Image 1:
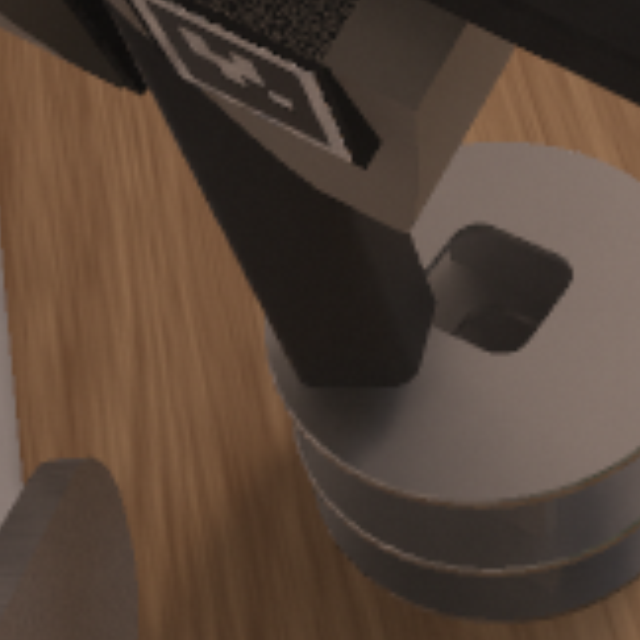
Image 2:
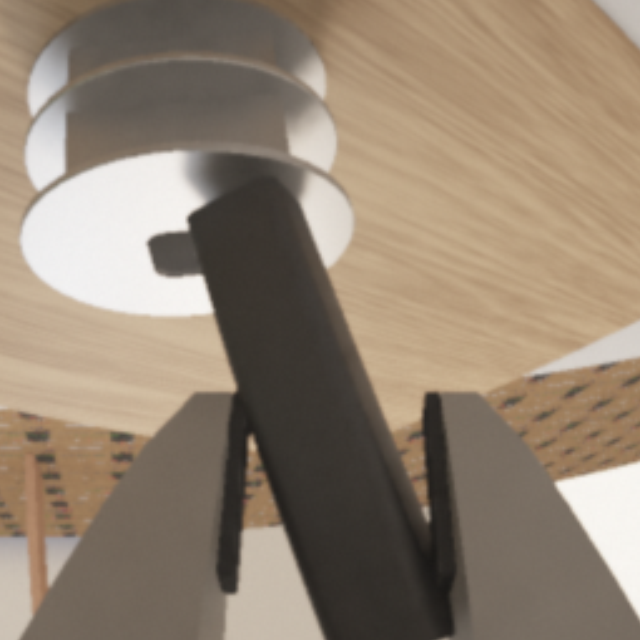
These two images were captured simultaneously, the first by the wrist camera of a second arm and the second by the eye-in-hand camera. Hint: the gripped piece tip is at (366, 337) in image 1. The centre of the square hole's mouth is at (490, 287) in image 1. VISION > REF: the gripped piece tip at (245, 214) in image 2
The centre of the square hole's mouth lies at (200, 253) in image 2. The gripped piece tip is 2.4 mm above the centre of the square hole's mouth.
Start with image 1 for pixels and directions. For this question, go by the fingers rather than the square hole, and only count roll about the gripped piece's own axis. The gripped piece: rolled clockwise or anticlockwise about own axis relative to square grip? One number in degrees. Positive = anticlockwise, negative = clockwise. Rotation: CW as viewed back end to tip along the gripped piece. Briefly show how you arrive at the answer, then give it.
Across its tip, its midline runs from (306, 337) to (427, 336)
Square in the fingers, that would run from (315, 321) to (420, 353)
So it's rolled about 19° anticlockwise
So: 19
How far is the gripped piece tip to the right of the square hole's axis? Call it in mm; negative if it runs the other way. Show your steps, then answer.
Tip at (366, 337), square hole at (490, 287)
Gap along the axis ≈ 2.4 mm
Pushed straight in, it lands at (369, 347)
Its miss has a component of 130.1 px to the left
Scale that way ≈ 6.9 px/mm
Offset = 130.1 / 6.9 = 18.9 mm
So: -18.9
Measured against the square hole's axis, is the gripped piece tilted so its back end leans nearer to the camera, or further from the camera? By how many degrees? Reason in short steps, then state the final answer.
If it were straight, the gripped piece would be seen about 38° from end-on
It's seen about 45° from end-on
Its back end leans 45 - 38 = 7° further from the camera, so its tip points nearer to the camera
So: Further, 7°
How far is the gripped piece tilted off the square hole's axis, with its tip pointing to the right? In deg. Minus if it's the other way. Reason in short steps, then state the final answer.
Tip at (366, 337)
20 mm back along its center line: (322, 238)
If it were straight, that would be at (343, 246)
The difference has a component of 19.1 px to the left
At about 7.66 px/mm, that's 19.1 / 7.66 = 2.5 mm
Its back end leans asin(2.5 / 20) = 7° that way, so its tip points to the right
So: 7
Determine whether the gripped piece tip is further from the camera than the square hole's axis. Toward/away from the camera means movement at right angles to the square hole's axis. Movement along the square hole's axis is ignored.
No
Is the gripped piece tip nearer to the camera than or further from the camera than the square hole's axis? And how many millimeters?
Nearer, 6.9 mm
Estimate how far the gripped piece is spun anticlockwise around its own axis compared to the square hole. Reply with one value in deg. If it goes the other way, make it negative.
23
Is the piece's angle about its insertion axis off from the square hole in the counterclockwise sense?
Yes.
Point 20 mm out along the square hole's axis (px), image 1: (477, 195)
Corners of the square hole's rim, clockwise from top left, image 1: (469, 215), (584, 266), (512, 363), (394, 308)
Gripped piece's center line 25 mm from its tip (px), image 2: (287, 337)
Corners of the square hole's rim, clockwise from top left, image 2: (142, 233), (249, 223), (252, 270), (156, 280)
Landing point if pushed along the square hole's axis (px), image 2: (244, 202)
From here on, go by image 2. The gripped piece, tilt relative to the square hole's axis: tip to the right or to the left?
Left
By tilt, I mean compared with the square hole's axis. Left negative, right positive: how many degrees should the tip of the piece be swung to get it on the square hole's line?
10°
